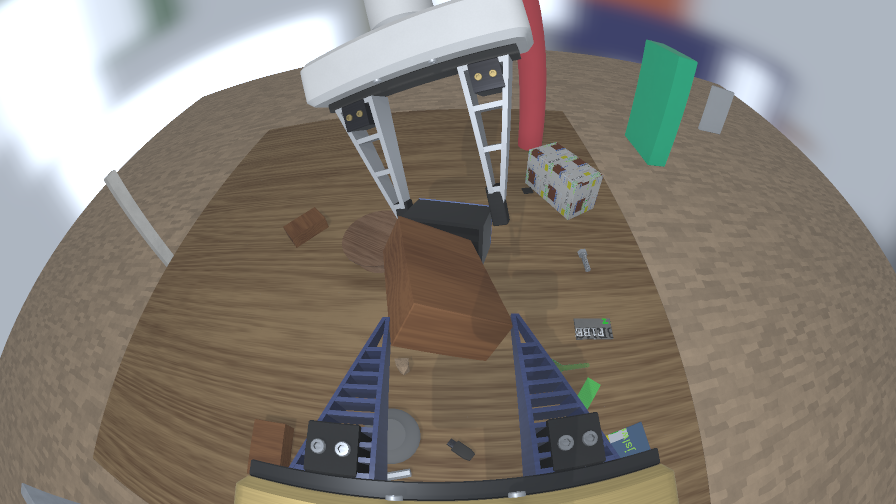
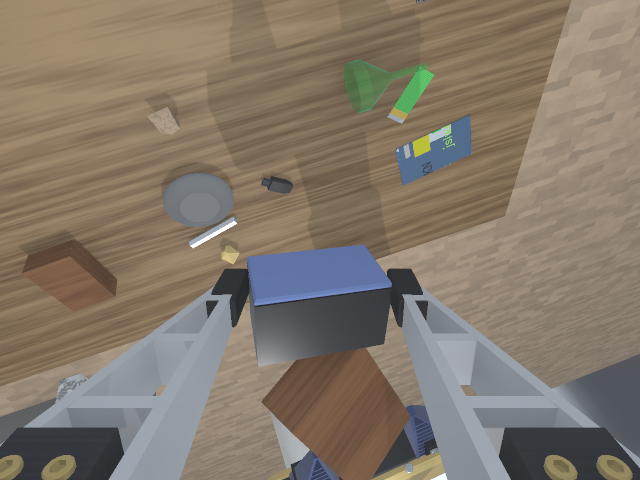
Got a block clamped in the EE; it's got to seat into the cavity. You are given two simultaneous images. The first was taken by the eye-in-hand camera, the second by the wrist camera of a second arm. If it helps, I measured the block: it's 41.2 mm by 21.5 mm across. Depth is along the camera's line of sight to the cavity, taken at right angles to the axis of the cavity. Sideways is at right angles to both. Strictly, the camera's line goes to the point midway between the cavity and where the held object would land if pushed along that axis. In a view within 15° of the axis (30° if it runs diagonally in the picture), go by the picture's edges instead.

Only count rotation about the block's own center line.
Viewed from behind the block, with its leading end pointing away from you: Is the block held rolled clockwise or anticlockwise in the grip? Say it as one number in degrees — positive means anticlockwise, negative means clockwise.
-28
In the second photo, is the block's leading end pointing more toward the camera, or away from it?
Toward
